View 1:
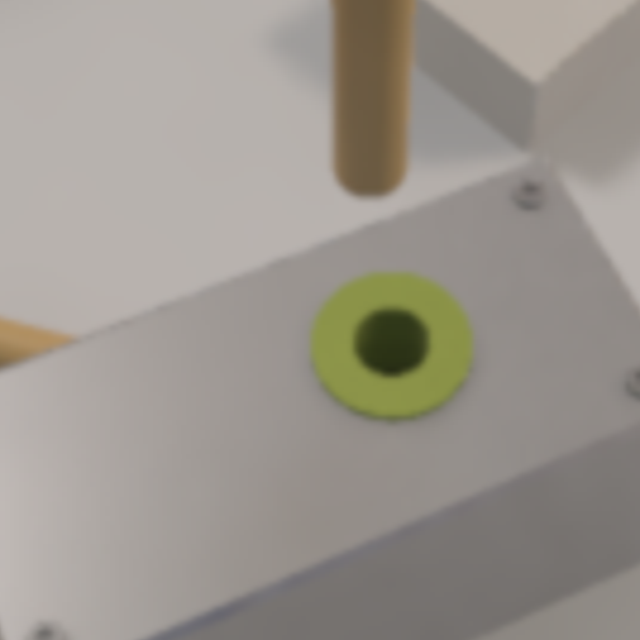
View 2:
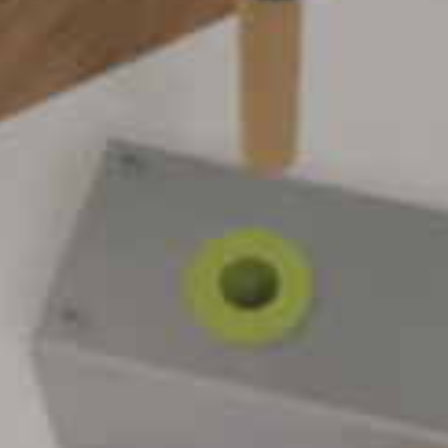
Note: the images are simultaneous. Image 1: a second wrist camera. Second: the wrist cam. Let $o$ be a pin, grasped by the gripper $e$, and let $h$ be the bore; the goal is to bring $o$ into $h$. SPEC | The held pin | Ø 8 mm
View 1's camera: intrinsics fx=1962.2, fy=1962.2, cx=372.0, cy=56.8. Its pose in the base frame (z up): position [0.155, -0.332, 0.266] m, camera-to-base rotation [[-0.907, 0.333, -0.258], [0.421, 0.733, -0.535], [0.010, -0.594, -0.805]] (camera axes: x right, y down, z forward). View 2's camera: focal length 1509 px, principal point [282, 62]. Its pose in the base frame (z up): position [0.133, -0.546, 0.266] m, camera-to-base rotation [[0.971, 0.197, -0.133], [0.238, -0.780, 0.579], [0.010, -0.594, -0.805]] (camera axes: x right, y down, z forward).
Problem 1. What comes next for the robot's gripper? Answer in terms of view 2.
Move the pin 0.3 cm left and 0.1 cm farther from the camera. Then push it straight in.
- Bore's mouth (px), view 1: [391, 341]
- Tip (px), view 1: [369, 167]
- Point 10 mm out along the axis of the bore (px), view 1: [393, 302]
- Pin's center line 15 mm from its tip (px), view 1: [371, 85]
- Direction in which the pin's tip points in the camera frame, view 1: [-0.01, 0.59, 0.80]
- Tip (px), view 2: [268, 150]
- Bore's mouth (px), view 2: [249, 283]
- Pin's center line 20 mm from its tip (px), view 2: [269, 65]
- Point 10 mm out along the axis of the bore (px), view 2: [248, 253]
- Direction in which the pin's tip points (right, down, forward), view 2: [-0.01, 0.59, 0.80]
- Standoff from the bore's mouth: 4.1 cm
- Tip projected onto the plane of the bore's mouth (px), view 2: [268, 289]
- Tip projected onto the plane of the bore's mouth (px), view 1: [366, 349]
